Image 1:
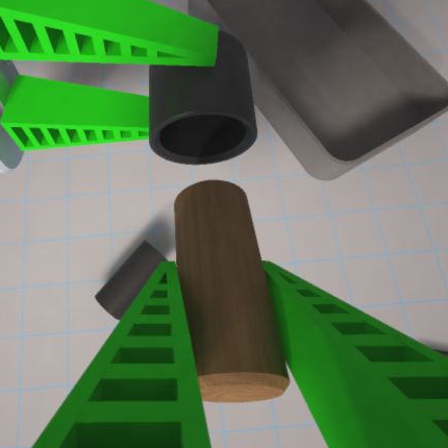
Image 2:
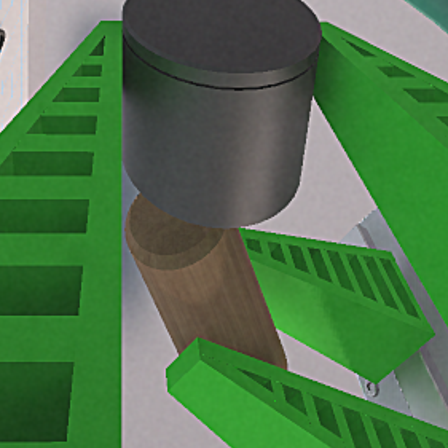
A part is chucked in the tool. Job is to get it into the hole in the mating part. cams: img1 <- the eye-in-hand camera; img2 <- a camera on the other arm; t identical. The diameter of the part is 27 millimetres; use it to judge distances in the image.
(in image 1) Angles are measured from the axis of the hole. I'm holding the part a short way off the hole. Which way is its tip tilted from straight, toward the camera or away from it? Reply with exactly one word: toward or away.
away
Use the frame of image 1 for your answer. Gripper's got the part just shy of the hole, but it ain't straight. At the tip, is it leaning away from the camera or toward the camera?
Away
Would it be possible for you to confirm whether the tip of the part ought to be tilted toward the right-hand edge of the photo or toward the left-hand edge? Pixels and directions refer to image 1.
It ought to be tilted toward the right-hand edge.
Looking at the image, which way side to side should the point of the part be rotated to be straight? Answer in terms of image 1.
Right
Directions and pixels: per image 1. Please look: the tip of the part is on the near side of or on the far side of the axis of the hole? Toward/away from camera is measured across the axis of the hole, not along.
Far side
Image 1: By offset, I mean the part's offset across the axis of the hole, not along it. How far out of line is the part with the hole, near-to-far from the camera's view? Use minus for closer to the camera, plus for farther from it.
+7.5 mm
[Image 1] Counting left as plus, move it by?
1.3 mm
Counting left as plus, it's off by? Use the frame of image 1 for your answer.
-1.3 mm
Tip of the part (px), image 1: [209, 200]
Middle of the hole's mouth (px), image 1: [202, 142]
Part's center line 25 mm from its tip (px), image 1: [217, 260]
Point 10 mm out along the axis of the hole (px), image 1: [203, 166]
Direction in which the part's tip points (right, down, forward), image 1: [0.01, -0.75, 0.67]
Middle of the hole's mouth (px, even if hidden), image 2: [208, 150]
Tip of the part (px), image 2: [173, 209]
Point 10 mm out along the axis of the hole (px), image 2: [206, 184]
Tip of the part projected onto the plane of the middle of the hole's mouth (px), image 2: [176, 141]
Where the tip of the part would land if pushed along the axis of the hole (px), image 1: [206, 151]
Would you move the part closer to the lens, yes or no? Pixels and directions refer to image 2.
Yes
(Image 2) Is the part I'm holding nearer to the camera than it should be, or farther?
It's farther than it should be.
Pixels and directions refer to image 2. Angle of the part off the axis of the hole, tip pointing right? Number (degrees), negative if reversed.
-20
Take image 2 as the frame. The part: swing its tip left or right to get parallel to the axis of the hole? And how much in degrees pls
20° right
